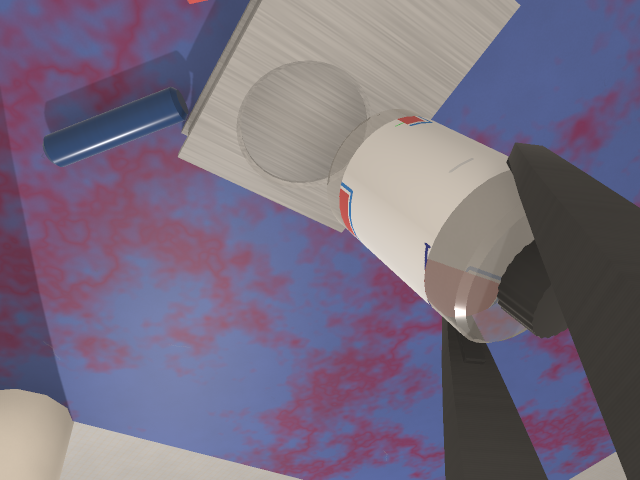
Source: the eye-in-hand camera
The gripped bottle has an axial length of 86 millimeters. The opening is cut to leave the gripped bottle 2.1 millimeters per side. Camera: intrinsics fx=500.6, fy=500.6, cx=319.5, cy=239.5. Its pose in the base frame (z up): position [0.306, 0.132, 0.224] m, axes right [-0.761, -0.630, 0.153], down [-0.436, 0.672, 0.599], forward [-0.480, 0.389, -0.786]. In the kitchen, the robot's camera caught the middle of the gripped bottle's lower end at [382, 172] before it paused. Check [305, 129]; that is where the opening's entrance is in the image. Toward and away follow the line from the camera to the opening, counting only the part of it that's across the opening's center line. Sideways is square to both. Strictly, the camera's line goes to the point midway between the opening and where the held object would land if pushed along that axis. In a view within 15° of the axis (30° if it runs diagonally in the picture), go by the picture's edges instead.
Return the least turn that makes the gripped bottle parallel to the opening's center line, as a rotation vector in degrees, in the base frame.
[-15, 12, 0]

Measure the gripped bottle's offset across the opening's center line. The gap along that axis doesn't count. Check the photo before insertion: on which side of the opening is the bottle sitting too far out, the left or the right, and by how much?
The right, 21.9 mm

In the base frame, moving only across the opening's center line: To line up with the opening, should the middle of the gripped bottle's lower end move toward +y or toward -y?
+y

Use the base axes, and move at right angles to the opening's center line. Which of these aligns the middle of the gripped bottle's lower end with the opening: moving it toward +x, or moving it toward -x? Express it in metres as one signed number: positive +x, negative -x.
0.0216

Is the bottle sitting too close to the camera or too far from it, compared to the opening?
Too far

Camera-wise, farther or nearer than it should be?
Farther

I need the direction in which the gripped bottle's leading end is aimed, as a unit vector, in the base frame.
[0.20, 0.26, -0.94]

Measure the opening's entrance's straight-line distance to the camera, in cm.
21.9 cm

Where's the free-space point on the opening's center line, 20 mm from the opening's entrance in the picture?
[312, 151]

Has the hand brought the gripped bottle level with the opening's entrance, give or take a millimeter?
no

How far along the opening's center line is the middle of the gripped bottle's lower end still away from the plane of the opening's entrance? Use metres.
0.0342 m

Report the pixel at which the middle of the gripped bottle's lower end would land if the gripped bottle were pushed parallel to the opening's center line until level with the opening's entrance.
[362, 133]

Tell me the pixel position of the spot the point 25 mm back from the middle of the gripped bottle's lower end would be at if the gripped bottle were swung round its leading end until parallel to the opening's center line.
[400, 208]
